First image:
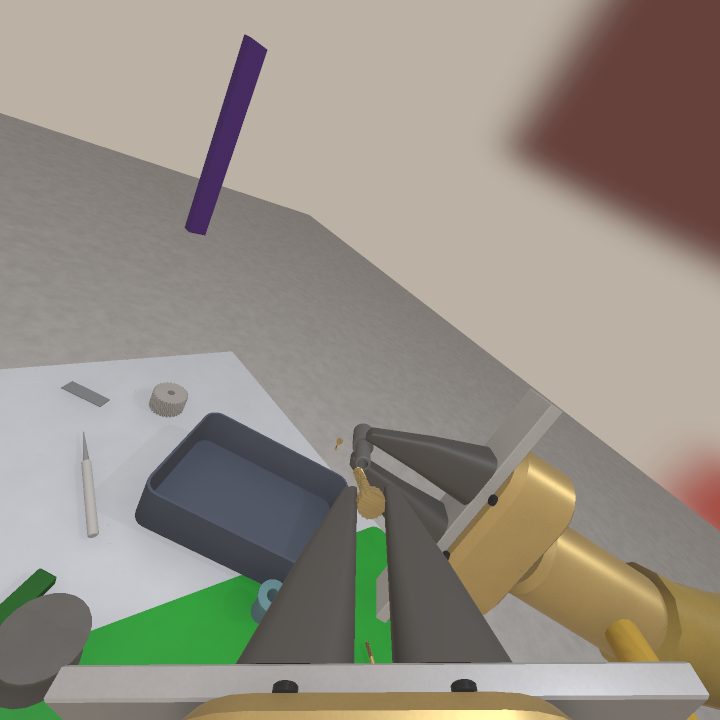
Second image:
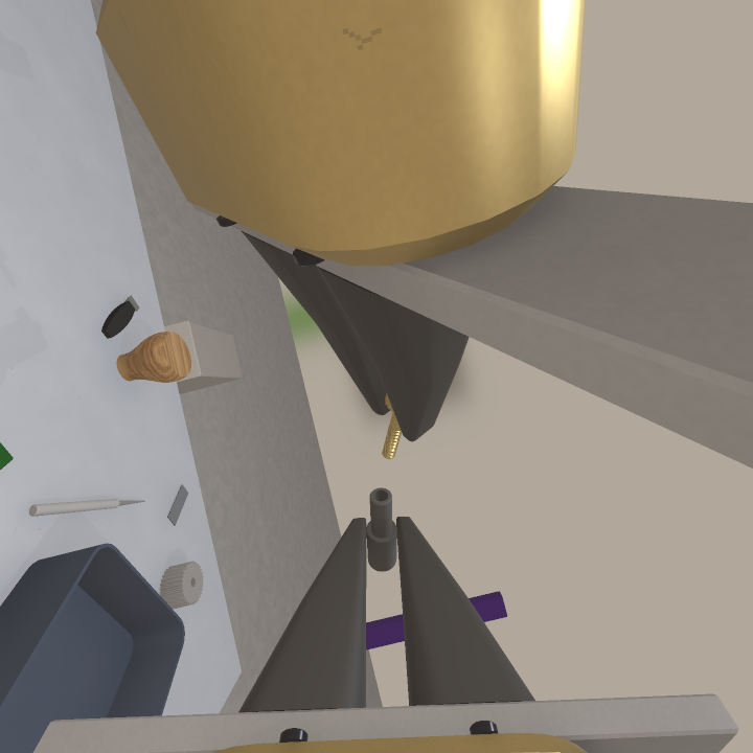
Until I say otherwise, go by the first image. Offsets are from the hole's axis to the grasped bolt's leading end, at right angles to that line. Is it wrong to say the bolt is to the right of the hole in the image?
Yes

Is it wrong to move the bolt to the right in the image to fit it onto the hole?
No

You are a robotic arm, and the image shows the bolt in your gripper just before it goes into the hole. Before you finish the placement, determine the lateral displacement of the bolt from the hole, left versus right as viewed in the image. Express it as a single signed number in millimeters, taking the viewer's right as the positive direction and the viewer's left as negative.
-1.8 mm

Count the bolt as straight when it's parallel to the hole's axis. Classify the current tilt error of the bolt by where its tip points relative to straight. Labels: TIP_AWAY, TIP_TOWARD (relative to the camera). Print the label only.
TIP_AWAY

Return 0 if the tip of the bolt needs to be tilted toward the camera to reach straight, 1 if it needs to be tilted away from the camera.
0

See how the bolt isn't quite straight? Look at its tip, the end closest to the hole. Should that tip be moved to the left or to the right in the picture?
Right

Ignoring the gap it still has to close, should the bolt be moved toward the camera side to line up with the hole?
No
